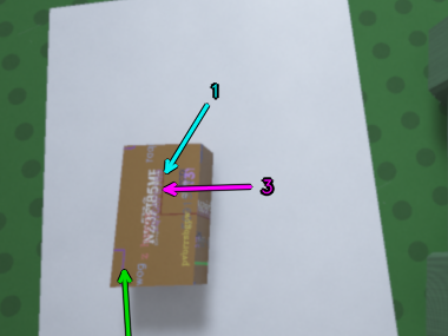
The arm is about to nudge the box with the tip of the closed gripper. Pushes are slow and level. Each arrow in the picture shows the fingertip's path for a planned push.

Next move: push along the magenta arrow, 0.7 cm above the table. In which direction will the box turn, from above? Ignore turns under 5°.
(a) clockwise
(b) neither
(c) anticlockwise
c
